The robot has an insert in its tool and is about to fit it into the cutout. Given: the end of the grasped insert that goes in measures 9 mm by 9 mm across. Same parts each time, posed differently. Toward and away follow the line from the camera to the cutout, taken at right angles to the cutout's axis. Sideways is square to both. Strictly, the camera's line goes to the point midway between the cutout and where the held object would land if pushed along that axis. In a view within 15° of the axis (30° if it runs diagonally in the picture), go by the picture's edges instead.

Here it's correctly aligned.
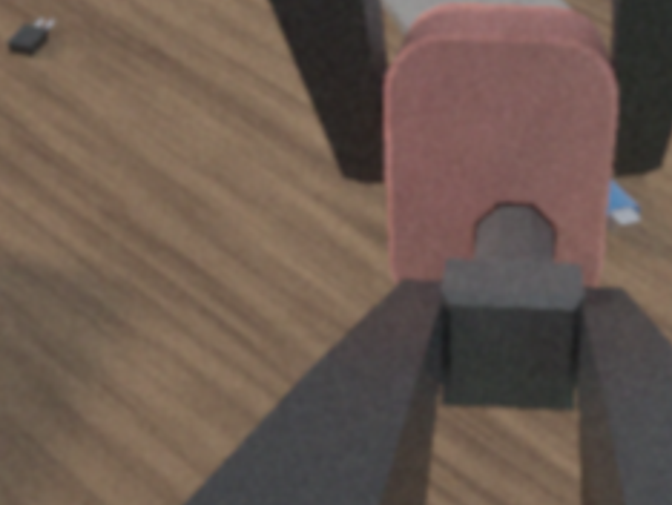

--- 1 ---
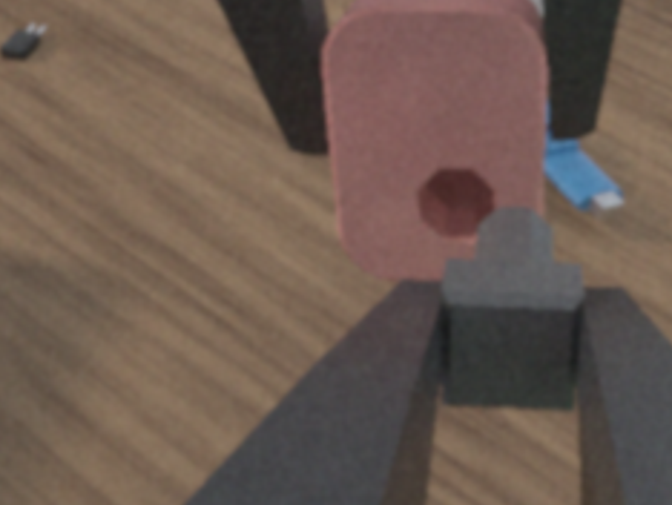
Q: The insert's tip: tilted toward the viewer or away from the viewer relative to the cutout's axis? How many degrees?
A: 0 degrees
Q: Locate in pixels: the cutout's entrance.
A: (456, 205)
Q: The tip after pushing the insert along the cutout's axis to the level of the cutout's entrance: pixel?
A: (515, 220)

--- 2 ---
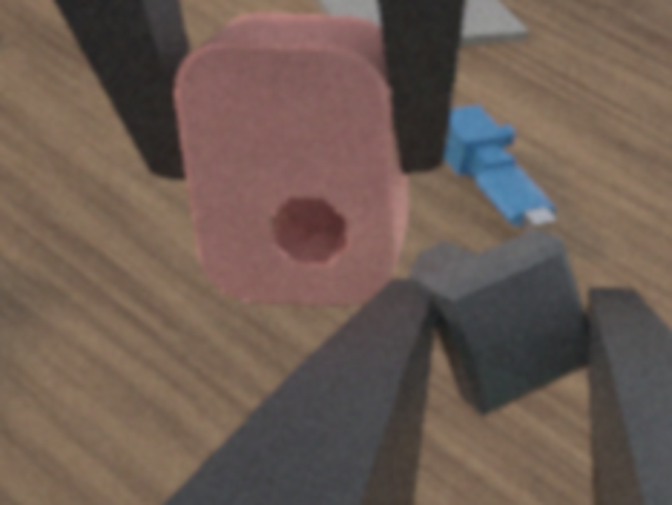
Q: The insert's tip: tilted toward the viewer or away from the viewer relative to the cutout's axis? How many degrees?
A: Away, 23 degrees
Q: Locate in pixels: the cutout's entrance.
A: (309, 232)
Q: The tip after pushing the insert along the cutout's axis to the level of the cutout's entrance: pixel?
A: (450, 243)

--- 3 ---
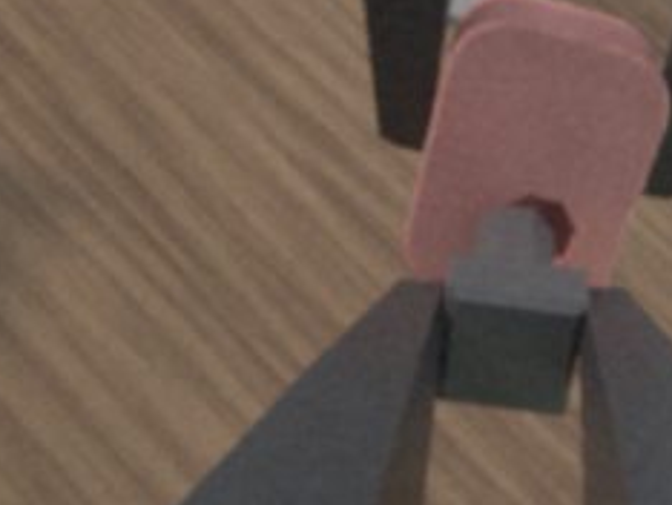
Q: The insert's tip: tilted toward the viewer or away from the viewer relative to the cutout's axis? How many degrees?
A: 0 degrees
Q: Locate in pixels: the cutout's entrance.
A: (533, 234)
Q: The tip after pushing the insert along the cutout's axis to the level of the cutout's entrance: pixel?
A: (513, 232)

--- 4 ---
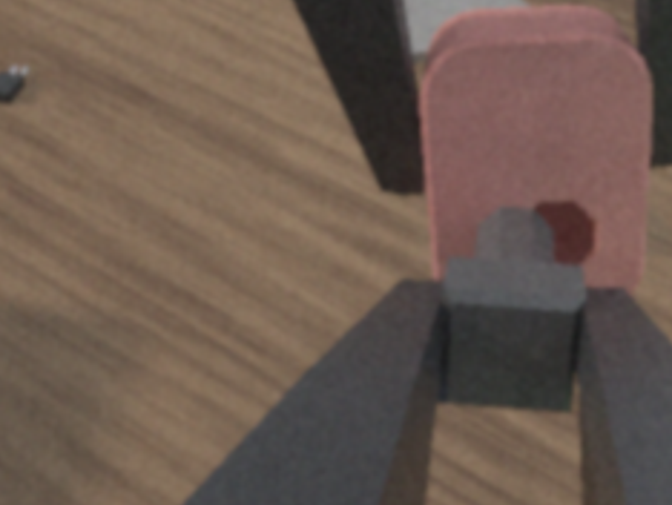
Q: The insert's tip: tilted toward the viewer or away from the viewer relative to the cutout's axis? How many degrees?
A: 0 degrees
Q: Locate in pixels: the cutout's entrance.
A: (557, 239)
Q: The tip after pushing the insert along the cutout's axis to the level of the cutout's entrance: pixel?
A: (514, 239)

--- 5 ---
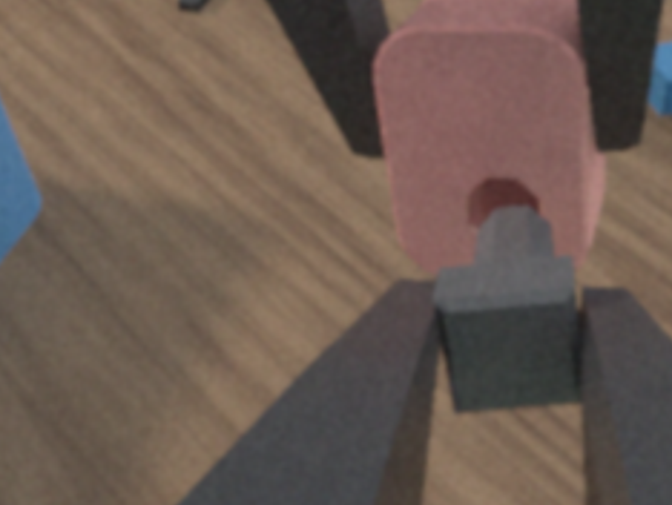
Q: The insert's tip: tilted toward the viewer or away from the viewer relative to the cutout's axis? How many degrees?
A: Away, 9 degrees
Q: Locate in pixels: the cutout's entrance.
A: (503, 212)
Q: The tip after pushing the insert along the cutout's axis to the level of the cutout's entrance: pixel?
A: (529, 207)

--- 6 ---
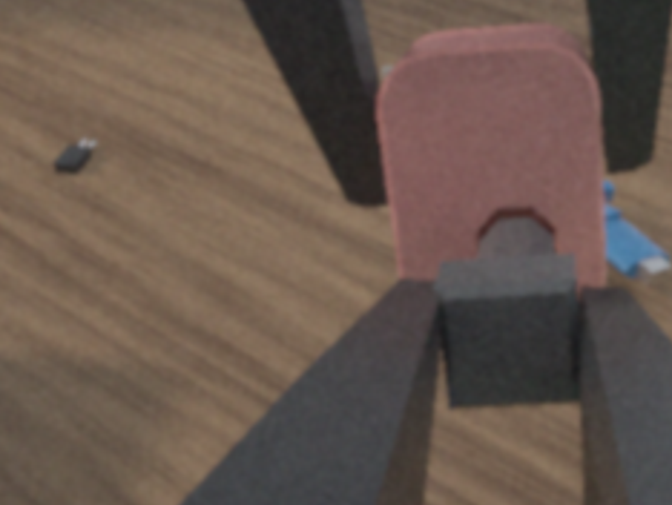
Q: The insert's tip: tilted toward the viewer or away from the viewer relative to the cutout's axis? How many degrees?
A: 0 degrees
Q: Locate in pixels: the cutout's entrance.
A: (517, 245)
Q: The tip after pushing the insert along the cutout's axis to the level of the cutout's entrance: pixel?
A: (518, 245)

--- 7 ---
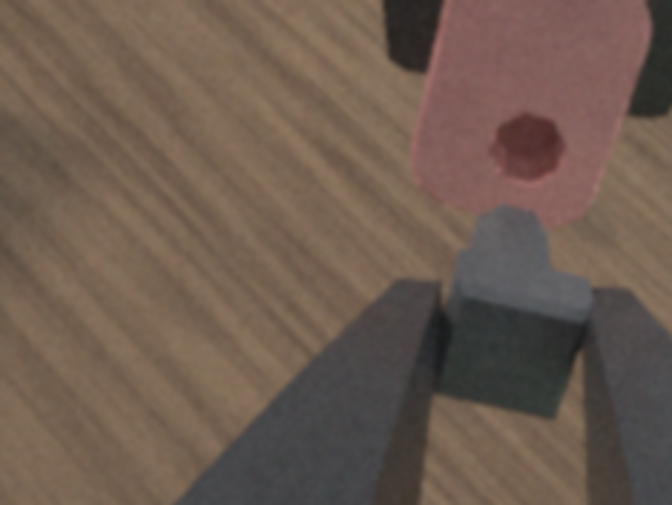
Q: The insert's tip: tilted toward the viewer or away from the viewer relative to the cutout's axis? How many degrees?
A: 0 degrees
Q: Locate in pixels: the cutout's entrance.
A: (527, 149)
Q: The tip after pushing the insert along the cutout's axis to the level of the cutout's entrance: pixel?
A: (511, 182)
